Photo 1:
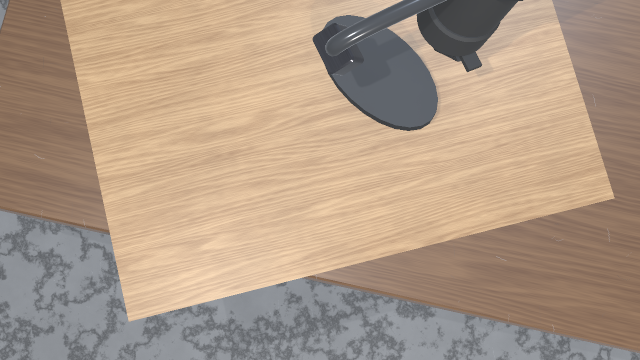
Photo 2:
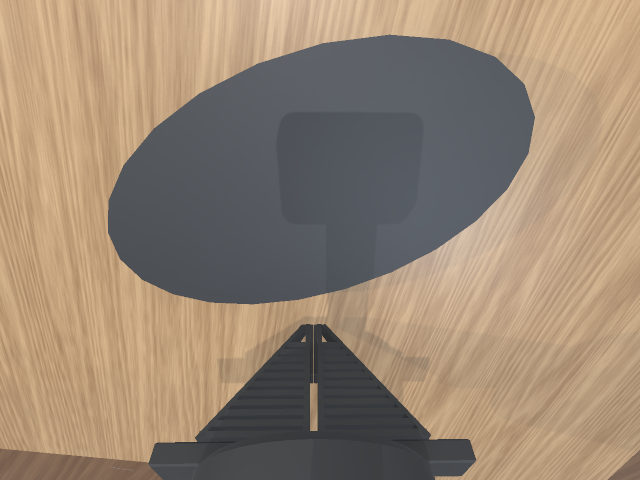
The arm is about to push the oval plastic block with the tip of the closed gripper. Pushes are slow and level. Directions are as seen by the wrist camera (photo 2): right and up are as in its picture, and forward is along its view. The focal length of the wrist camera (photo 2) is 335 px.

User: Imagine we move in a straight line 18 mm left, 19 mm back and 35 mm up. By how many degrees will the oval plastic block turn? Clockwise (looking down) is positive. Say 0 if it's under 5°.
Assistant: 18

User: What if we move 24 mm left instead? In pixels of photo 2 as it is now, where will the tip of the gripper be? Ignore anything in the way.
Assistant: (252, 328)
